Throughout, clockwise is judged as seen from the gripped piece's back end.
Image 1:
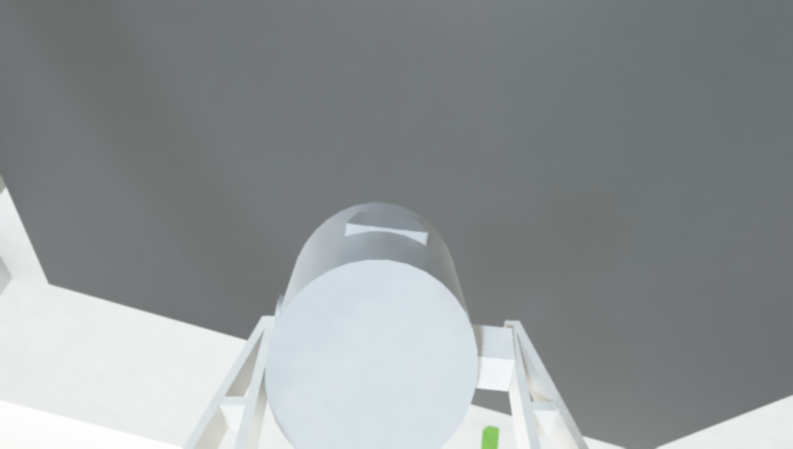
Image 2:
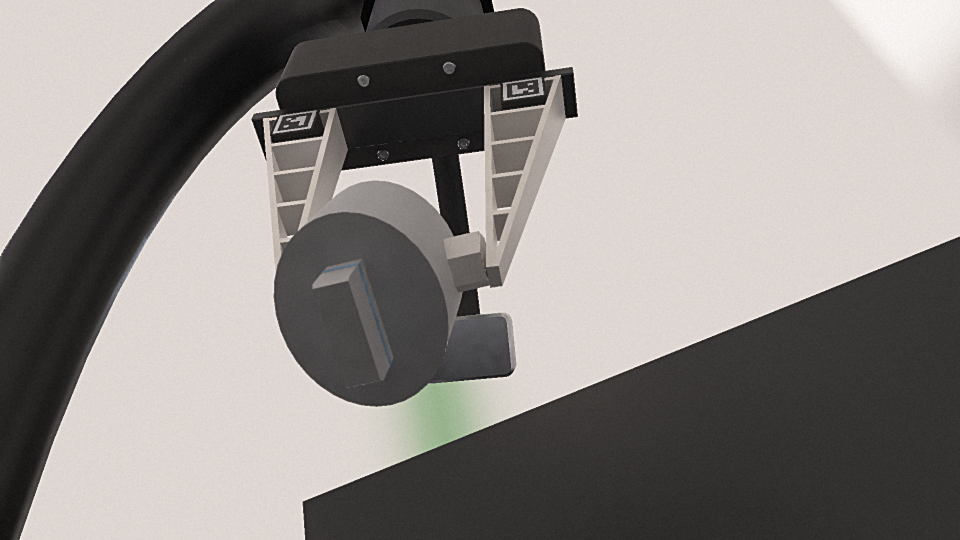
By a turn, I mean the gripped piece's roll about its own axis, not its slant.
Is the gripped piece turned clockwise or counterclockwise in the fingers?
clockwise

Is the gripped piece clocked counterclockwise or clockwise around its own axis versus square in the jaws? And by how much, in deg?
6.4° clockwise
